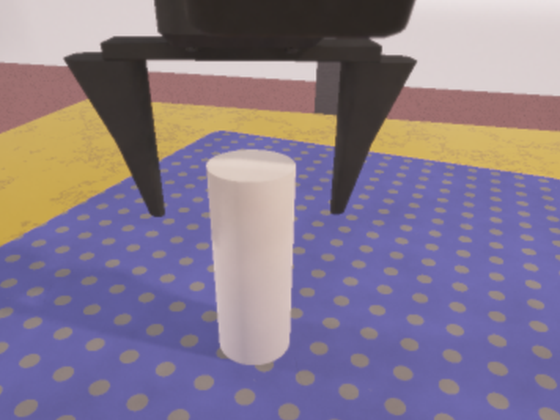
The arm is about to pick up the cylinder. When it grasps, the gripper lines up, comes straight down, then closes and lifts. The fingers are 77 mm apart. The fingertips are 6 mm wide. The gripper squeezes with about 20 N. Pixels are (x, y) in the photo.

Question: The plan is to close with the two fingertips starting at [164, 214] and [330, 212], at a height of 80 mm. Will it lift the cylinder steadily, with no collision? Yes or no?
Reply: Yes
